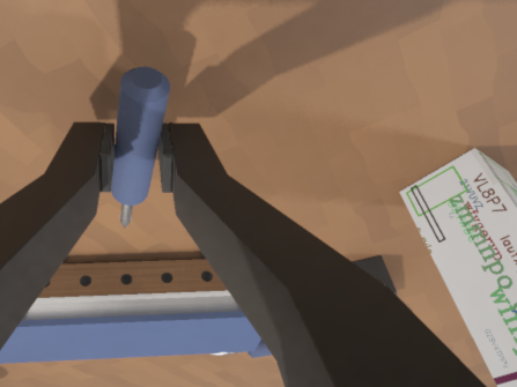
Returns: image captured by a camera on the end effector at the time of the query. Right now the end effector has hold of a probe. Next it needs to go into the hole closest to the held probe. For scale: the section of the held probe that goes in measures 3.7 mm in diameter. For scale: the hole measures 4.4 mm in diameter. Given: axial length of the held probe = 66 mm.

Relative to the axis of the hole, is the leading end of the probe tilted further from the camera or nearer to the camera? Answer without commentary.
further
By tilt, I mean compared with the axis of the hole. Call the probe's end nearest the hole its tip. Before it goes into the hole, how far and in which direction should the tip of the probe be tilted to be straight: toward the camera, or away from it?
4° toward the camera
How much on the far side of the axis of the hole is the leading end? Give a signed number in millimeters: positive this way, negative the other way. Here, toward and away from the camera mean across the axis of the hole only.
+0.3
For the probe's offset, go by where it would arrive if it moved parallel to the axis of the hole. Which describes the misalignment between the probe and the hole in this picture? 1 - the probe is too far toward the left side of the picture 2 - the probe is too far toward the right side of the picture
1
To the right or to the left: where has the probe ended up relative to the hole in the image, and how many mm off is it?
To the left, 0.7 mm
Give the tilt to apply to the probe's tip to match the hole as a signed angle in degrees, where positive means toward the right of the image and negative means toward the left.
+4°
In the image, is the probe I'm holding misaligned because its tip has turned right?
No
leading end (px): [124, 227]
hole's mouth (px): [126, 279]
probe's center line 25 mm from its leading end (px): [130, 184]
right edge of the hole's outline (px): [132, 279]
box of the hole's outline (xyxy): [120, 273, 132, 284]
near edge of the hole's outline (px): [126, 284]
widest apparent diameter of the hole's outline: 12 px
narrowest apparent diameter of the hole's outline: 11 px
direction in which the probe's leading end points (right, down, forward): [-0.12, 0.62, 0.78]
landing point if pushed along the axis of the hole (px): [124, 278]
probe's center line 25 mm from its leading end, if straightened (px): [123, 179]
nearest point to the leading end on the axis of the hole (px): [126, 228]
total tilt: 6 degrees
